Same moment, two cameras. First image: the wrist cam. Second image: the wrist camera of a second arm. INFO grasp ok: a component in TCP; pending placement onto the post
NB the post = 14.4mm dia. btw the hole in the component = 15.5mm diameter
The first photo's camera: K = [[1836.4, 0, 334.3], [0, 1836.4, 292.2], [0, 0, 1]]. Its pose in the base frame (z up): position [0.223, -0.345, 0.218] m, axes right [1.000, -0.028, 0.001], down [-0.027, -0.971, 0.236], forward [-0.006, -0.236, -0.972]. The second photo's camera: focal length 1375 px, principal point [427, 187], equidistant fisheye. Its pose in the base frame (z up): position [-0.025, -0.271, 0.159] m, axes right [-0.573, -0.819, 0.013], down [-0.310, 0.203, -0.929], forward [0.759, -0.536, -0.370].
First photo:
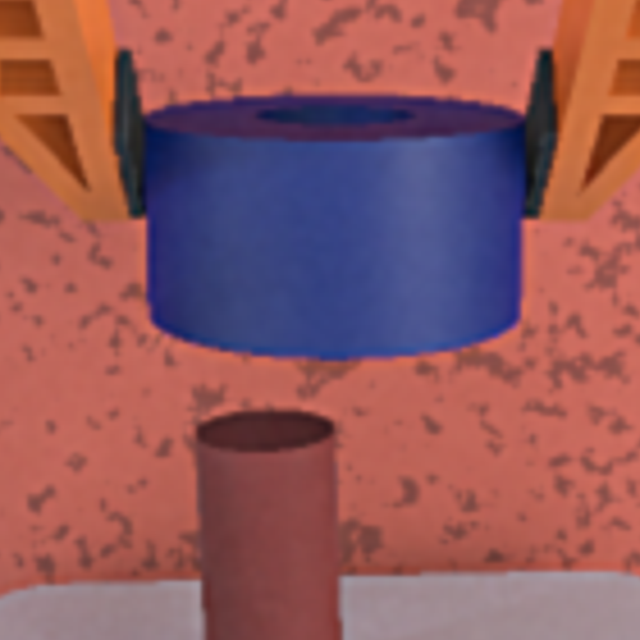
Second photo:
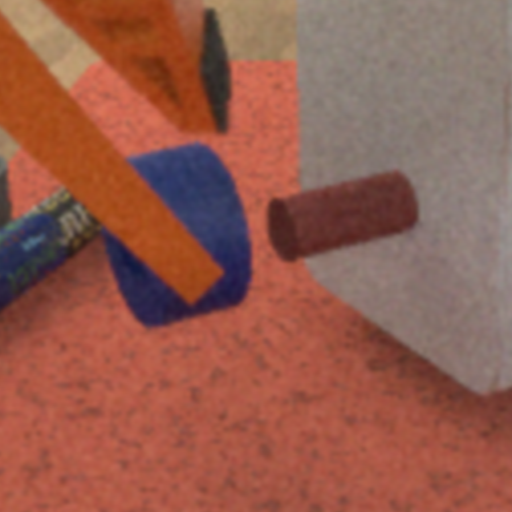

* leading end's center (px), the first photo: [334, 313]
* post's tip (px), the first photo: [264, 429]
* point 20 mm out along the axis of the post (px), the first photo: [257, 235]
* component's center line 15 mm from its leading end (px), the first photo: [334, 162]
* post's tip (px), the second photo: [281, 230]
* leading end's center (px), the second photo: [214, 224]
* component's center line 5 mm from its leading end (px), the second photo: [193, 229]
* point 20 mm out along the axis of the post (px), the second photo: [198, 251]
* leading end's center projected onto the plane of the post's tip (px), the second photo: [264, 212]
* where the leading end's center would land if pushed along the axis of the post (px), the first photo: [338, 432]

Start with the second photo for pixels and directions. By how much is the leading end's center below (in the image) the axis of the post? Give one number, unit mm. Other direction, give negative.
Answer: -4.7

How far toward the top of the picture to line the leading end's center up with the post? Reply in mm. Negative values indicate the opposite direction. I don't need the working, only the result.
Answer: -4.7

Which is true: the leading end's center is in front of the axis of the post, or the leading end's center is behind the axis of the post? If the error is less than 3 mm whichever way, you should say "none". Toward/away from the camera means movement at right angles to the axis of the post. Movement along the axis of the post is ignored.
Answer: behind

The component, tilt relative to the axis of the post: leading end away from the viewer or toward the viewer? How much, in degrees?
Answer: toward, 2°

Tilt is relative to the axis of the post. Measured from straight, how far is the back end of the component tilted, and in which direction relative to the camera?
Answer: 2°, away from the camera

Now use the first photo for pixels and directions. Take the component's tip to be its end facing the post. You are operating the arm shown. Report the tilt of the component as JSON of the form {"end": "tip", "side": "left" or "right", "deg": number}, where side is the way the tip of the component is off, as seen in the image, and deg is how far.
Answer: {"end": "tip", "side": "left", "deg": 2}
